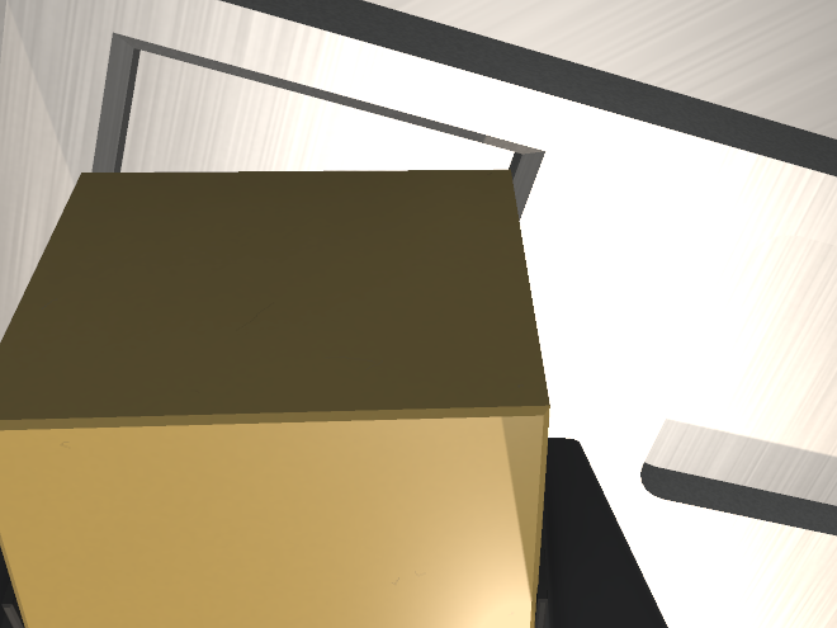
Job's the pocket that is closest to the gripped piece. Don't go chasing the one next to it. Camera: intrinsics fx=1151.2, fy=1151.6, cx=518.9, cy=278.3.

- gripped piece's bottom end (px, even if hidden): (313, 338)
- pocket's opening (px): (290, 273)
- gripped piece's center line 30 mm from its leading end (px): (292, 537)
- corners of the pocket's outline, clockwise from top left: (129, 55), (523, 161), (419, 447), (78, 375)
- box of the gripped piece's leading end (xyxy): [88, 171, 505, 481]
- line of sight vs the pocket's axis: 32.9°
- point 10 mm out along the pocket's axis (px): (281, 321)
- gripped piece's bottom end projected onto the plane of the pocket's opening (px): (321, 284)
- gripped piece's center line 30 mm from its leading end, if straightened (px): (281, 531)

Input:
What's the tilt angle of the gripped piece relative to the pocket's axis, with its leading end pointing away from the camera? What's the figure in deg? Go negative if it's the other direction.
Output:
-1.0

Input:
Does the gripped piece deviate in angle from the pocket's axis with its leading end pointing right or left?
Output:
left

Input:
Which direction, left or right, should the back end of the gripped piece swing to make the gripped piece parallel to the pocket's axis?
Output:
left

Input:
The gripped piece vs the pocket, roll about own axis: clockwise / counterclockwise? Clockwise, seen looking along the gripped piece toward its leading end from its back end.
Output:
counterclockwise

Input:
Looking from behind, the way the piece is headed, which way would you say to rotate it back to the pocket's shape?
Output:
Clockwise.

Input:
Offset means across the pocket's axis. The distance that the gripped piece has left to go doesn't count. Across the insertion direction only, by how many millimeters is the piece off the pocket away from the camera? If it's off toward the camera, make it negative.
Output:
+0.7 mm

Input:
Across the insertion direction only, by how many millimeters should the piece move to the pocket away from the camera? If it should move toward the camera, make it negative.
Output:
-0.7 mm

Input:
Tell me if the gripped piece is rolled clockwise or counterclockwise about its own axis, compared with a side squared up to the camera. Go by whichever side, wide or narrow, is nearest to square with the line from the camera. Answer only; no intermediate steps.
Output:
counterclockwise
